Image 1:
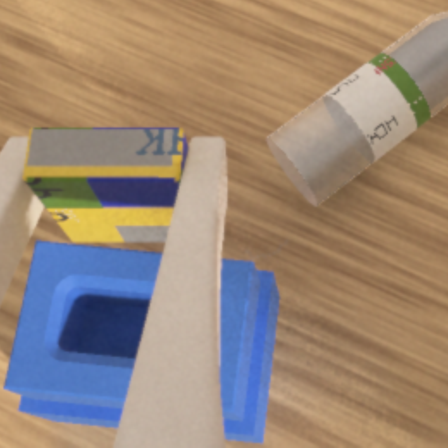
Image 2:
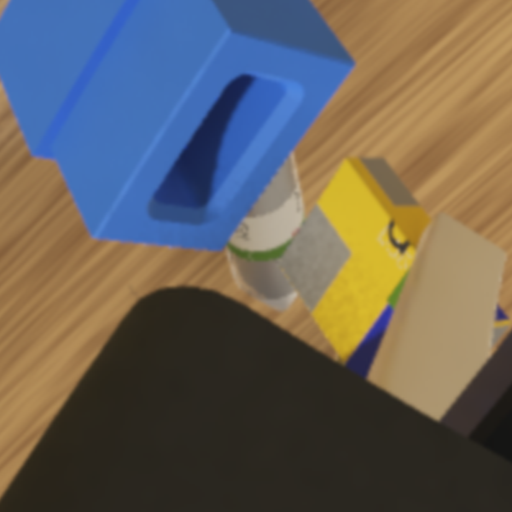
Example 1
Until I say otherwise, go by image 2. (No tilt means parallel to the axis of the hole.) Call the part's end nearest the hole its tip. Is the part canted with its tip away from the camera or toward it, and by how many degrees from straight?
Tip toward the camera, 2°

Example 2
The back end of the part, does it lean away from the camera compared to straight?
Yes

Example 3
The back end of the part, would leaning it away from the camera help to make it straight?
No

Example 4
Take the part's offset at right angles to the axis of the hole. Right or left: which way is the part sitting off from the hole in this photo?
right

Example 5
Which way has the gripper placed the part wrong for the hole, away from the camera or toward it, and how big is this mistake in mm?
Away from the camera, 12 mm.

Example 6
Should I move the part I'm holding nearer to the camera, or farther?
I should move it nearer.

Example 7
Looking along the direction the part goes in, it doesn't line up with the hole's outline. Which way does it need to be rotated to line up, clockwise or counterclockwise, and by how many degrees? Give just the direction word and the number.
clockwise 6

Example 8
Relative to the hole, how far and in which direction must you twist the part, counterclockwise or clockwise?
Twist it 6° clockwise.

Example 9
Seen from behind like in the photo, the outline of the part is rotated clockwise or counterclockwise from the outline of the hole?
counterclockwise
